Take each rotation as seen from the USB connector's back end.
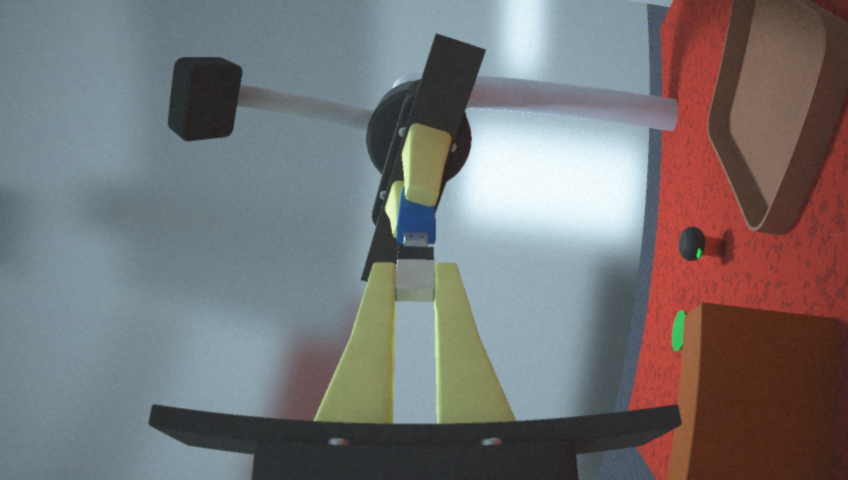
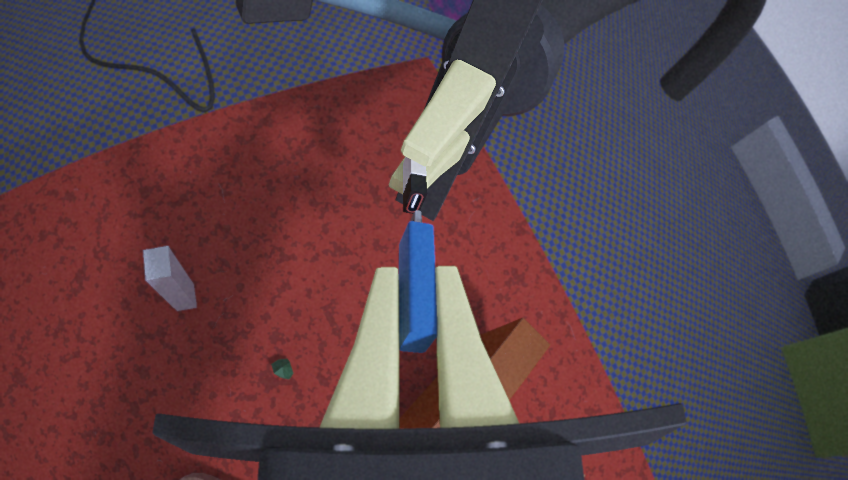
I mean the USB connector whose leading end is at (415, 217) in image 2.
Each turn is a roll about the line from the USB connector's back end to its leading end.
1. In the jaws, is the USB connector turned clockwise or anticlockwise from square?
Clockwise
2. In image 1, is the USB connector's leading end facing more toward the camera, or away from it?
Toward
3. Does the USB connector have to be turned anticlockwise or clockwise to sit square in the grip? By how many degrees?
Anticlockwise, 16°
